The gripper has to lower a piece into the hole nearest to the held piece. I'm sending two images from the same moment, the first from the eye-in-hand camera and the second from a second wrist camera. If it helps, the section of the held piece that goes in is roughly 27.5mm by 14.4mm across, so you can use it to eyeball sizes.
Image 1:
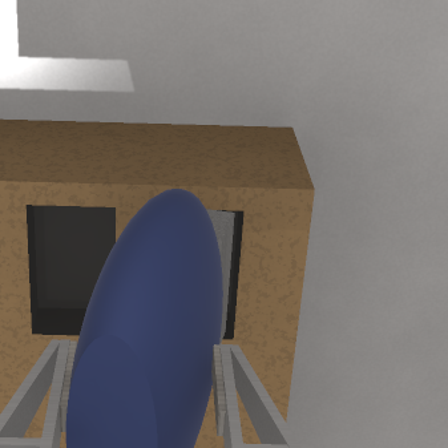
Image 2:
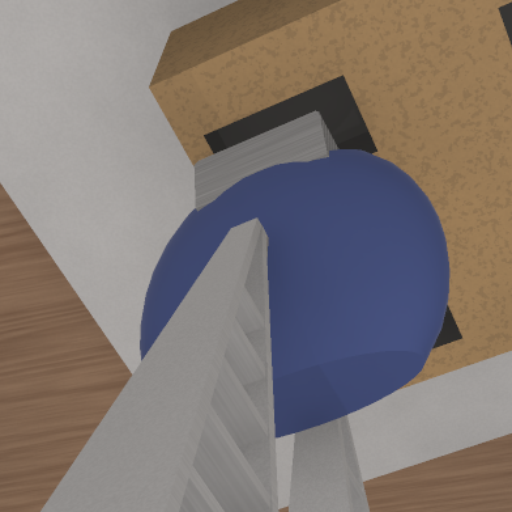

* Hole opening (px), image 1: (195, 276)
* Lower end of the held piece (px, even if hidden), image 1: (196, 265)
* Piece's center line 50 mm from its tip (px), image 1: (130, 407)
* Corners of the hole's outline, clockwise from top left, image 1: (154, 208), (244, 210), (233, 339), (150, 337)
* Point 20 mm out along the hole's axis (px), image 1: (198, 326)
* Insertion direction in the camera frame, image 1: [0.01, -0.50, 0.87]
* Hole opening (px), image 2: (291, 143)
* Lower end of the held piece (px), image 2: (270, 160)
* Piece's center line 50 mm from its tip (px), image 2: (294, 348)
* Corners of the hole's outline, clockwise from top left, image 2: (203, 135), (343, 74), (378, 151), (242, 206)
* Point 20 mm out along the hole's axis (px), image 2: (290, 187)
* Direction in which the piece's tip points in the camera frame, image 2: [-0.10, -0.67, 0.73]
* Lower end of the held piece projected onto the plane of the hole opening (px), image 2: (270, 152)
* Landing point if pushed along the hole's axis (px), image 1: (196, 257)
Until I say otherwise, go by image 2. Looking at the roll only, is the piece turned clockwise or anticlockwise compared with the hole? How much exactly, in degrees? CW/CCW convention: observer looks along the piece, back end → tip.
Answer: 0°
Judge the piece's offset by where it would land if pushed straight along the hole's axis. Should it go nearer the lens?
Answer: Yes
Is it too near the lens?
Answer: No
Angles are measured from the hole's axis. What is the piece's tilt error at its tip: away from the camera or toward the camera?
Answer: The tip is off by 13° toward the camera.
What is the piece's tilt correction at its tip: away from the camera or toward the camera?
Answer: The tip needs 13° away from the camera.
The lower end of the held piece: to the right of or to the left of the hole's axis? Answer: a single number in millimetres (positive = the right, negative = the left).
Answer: -4
